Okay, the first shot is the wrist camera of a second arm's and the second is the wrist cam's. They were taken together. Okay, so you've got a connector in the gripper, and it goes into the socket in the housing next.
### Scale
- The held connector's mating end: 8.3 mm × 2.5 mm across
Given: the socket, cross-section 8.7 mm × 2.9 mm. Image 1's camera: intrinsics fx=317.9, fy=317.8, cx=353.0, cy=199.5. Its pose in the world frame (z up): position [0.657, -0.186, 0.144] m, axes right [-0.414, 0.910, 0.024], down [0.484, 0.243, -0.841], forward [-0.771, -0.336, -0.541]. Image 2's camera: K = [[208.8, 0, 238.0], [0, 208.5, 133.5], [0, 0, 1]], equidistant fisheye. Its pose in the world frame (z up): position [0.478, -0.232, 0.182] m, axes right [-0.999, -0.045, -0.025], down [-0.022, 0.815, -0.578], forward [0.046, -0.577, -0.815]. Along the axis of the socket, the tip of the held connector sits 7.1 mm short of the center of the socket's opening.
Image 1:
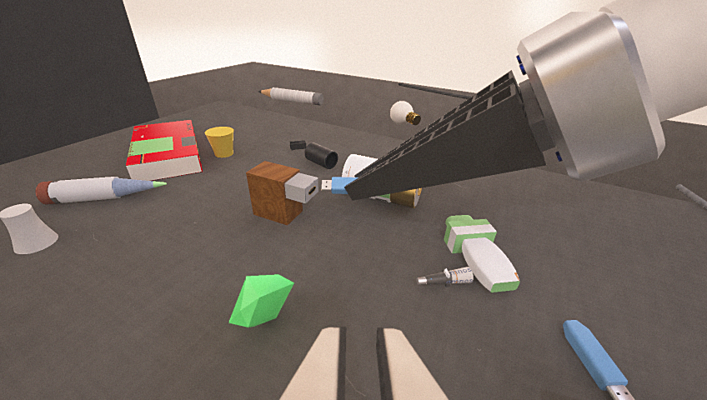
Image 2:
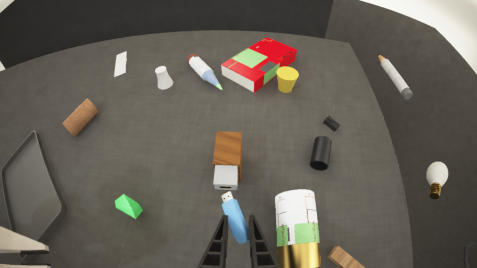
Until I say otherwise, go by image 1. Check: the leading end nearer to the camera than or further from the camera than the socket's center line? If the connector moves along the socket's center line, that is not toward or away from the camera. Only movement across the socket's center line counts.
nearer
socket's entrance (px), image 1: (312, 190)
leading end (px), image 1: (321, 185)
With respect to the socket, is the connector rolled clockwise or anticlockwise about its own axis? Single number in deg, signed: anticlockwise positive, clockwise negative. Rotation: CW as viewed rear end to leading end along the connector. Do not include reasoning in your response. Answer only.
27
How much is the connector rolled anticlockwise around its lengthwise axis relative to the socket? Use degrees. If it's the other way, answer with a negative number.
27
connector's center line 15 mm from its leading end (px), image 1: (343, 185)
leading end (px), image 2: (225, 193)
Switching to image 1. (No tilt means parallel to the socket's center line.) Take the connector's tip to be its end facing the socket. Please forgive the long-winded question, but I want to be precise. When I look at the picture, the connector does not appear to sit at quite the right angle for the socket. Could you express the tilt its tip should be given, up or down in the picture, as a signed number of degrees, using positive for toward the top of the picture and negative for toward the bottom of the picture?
+14°
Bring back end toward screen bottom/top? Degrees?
Toward screen bottom, 14°
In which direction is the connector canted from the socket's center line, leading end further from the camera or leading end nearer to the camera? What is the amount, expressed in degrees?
nearer, 19 deg
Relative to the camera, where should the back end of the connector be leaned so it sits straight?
Toward the camera
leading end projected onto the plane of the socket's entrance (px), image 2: (226, 184)
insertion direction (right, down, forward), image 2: [0.04, -0.82, 0.58]
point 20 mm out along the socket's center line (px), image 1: (337, 197)
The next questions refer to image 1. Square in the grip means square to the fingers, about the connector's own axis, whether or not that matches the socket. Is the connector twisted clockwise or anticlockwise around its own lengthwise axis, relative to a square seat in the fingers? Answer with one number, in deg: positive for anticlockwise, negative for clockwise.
29
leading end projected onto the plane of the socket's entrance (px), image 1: (312, 182)
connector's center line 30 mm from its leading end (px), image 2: (240, 230)
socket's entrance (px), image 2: (225, 187)
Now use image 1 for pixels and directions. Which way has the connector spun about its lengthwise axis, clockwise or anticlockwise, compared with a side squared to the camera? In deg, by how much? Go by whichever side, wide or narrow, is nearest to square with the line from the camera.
Can't tell exactly from this view: somewhere between 57 deg clockwise and 18 deg clockwise. I'd look again from closer, or from another side.
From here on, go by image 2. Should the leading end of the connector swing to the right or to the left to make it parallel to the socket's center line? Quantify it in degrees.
right, 23 deg
